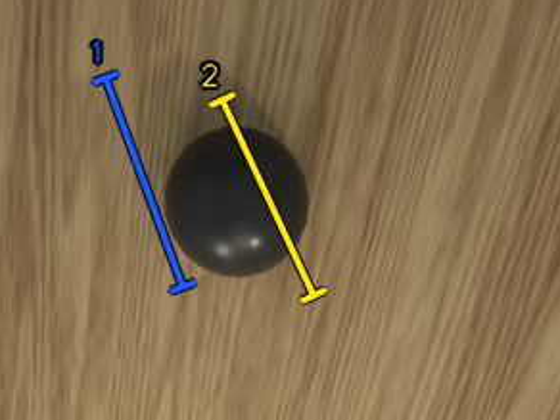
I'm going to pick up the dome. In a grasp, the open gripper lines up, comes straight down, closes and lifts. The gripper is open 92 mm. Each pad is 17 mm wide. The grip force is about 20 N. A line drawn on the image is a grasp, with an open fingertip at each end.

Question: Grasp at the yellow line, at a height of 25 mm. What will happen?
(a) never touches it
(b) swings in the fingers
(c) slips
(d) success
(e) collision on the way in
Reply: c
